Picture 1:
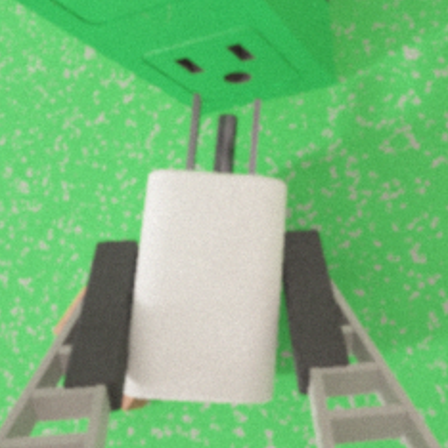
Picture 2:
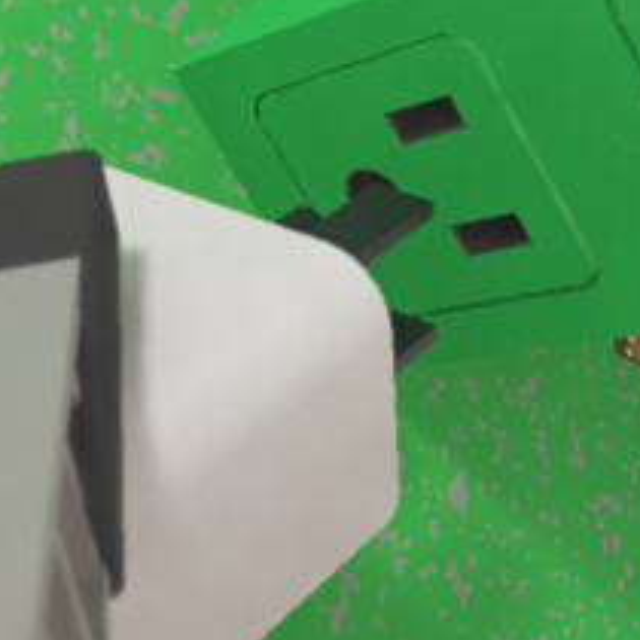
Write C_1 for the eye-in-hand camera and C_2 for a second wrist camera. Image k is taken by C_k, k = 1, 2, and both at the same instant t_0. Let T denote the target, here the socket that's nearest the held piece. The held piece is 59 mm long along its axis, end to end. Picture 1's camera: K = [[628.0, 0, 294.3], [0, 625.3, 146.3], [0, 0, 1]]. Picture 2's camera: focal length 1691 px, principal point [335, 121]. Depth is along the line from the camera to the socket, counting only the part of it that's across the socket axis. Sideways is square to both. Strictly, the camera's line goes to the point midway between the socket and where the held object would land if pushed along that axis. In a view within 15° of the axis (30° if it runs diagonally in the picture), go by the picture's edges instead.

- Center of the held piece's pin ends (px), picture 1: [228, 107]
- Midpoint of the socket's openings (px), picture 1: [225, 68]
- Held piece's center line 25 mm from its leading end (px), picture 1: [217, 219]
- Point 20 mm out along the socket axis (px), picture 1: [229, 151]
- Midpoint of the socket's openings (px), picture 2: [418, 188]
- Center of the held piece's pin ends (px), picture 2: [363, 244]
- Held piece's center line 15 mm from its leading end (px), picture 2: [257, 319]
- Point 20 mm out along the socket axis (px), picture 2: [300, 310]
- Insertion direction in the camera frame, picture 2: [0.55, -0.50, 0.67]
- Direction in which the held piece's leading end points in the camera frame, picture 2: [0.61, -0.38, 0.69]
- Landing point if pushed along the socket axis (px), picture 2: [417, 188]
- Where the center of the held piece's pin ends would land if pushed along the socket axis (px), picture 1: [226, 68]
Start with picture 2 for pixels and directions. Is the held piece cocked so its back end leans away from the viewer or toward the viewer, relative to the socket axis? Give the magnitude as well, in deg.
3 degrees toward
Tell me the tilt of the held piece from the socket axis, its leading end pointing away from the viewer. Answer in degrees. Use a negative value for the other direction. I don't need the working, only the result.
3
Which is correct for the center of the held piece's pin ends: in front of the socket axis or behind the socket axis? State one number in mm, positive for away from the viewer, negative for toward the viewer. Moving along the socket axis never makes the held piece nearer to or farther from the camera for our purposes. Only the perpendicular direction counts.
0.2
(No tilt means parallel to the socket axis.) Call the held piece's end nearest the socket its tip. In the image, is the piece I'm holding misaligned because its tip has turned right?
Yes
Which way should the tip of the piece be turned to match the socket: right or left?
Left
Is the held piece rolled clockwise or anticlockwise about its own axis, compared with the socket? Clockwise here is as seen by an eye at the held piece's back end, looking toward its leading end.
Clockwise
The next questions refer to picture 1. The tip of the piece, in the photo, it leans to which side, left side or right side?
right
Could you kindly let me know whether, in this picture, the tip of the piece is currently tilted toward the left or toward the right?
The tip is tilted toward the right.
